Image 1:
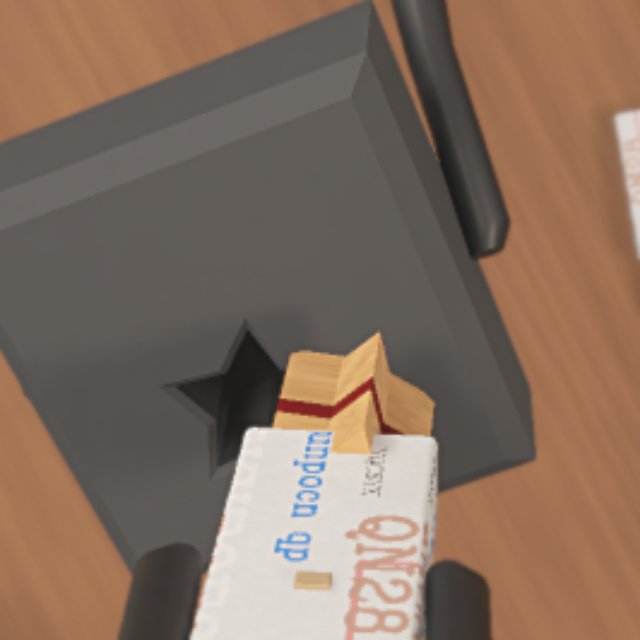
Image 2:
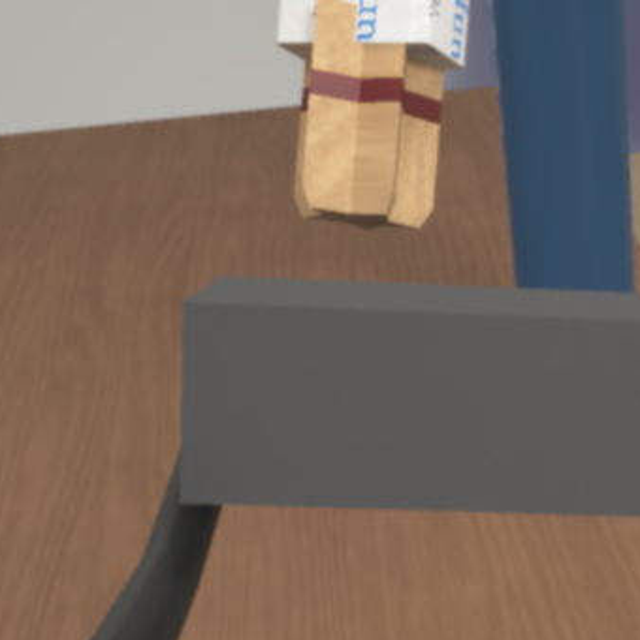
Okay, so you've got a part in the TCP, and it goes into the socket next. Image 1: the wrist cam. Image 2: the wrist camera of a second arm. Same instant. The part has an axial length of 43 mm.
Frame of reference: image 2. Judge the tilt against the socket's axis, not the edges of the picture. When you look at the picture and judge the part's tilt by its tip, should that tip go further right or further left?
The tip should go further right.
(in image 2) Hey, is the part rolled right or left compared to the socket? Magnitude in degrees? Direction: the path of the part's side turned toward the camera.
23° left
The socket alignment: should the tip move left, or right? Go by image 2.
right
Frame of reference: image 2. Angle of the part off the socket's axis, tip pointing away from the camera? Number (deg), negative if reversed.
0
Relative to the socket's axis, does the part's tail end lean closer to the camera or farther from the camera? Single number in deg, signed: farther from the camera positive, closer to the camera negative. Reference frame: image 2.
0
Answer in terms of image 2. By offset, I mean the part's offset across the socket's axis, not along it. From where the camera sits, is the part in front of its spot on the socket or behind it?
in front
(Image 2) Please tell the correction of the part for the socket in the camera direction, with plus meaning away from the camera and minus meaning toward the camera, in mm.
+1.5 mm
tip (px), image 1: (357, 388)
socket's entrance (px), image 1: (257, 409)
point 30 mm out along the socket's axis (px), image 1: (225, 607)
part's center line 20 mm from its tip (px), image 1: (333, 524)
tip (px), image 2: (357, 219)
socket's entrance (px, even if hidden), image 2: (479, 316)
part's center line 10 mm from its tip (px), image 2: (367, 98)
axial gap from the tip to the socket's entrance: 7.4 mm
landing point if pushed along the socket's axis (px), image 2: (355, 308)
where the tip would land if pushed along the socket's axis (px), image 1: (360, 347)
